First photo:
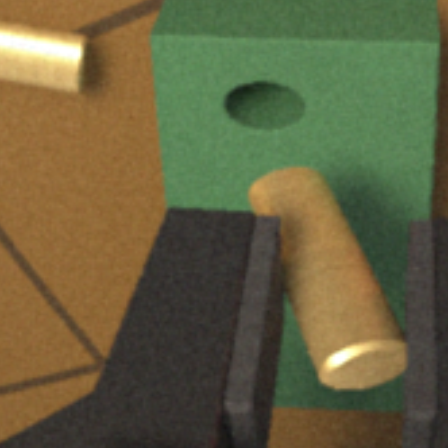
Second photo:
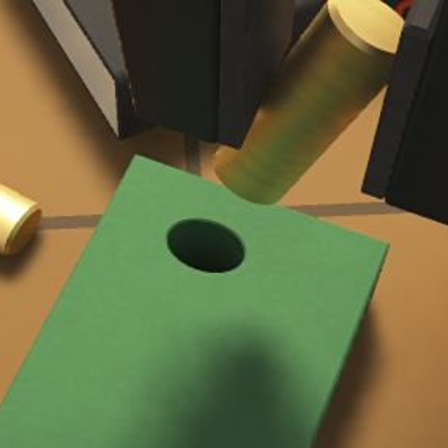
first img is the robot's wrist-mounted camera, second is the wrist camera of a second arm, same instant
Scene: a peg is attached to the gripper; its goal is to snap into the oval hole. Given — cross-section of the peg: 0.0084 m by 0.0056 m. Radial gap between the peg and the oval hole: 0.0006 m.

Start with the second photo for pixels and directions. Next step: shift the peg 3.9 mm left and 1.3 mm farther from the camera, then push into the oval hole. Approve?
No. Swing the peg's back end 19 degrees left and 6 degrees farther from the camera, pivoting on its leading end. Then make that move, and guide it straight in.

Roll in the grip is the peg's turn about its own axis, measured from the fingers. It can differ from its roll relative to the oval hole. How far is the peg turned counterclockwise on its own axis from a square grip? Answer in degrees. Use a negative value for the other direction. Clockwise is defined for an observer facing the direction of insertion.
0
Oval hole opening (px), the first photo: [264, 107]
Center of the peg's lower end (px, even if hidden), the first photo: [286, 187]
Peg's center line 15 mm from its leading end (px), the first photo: [326, 276]
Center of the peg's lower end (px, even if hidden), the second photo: [246, 178]
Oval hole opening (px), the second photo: [205, 245]
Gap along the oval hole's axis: 15.4 mm
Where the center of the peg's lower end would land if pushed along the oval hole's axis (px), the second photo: [237, 257]
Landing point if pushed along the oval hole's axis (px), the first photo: [299, 109]
